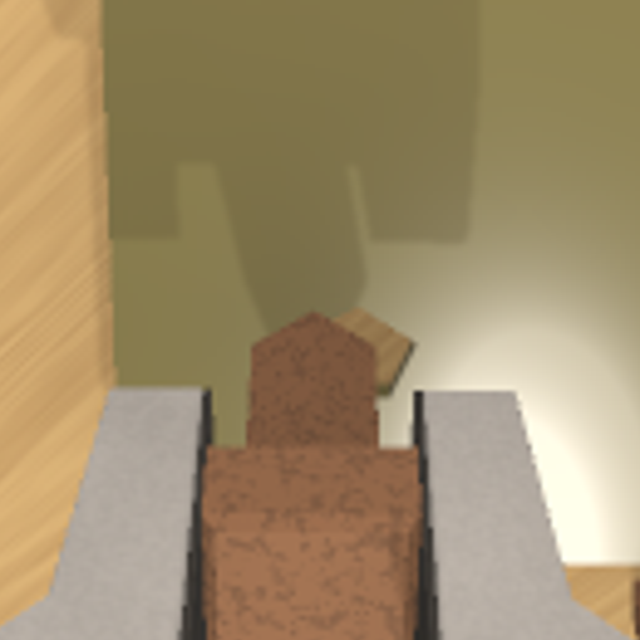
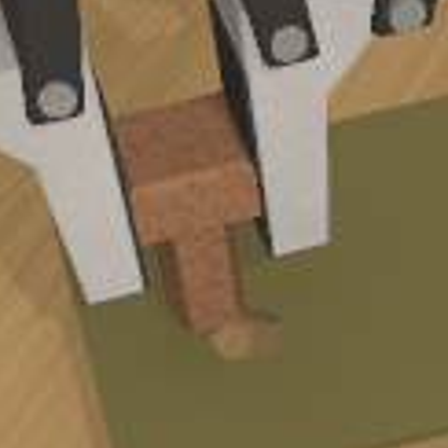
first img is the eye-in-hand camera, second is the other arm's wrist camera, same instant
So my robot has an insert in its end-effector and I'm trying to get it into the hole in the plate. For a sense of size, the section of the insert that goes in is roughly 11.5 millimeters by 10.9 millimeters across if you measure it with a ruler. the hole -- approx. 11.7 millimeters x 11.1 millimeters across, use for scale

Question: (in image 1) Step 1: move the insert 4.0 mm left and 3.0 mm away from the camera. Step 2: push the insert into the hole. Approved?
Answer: Not yet. That move goes the wrong way. Move the insert 4.0 mm right and 3.0 mm away from the camera. Then guide it straight in.
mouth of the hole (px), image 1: x=355, y=357
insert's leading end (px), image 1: x=313, y=361
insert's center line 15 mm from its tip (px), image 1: x=312, y=471
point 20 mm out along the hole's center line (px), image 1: x=358, y=503
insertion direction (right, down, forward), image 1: [-0.01, -0.56, 0.83]
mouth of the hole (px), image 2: x=243, y=332
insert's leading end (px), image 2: x=209, y=305
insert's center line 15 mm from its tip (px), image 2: x=193, y=226
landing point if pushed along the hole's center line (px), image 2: x=213, y=326
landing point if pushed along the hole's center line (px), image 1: x=313, y=333
